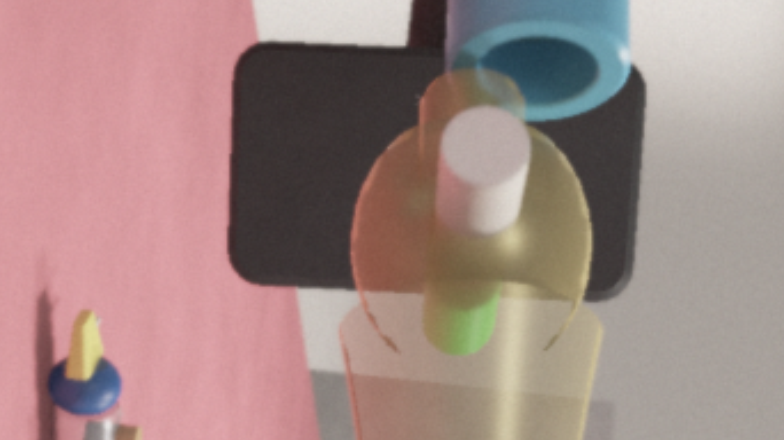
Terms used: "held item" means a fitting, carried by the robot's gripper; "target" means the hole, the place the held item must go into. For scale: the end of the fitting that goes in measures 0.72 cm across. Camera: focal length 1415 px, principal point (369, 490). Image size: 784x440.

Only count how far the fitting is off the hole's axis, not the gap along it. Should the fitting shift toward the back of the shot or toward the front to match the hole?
Toward the front
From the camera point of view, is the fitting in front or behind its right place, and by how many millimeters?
Behind, 2.1 mm
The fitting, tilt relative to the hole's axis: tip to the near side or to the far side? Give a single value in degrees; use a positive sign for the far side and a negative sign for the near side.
-1
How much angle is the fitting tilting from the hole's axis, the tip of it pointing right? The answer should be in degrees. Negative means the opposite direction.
-1
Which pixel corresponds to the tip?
(472, 93)
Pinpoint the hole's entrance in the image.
(536, 73)
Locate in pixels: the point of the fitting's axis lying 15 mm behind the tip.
(470, 291)
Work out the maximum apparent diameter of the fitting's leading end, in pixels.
89 px
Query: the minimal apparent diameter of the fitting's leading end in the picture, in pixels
49 px
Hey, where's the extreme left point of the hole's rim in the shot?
(476, 73)
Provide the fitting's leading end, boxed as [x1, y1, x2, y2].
[427, 68, 516, 117]
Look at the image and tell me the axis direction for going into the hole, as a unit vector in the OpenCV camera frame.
[0.06, -0.96, 0.29]
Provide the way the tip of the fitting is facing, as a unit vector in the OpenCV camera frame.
[0.03, -0.96, 0.28]
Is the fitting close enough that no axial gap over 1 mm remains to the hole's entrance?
yes
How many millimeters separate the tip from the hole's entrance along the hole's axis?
0.2 mm
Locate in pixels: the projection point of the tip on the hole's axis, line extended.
(536, 76)
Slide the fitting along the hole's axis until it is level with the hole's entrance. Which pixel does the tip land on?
(472, 90)
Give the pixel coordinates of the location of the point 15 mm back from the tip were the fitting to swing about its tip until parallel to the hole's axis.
(464, 290)
